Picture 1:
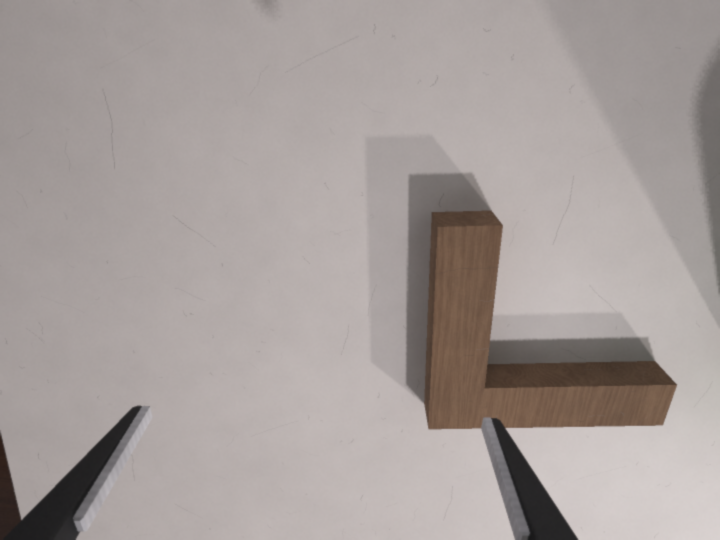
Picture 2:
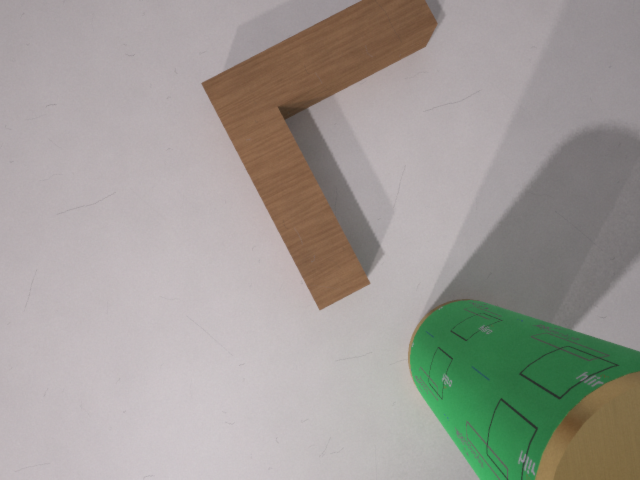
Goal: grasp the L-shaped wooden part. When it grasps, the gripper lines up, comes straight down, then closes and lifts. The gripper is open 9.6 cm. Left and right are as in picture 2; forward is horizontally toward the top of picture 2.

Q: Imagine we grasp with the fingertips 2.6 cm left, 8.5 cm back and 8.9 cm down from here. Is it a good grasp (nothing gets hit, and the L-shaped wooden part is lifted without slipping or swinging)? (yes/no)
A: no
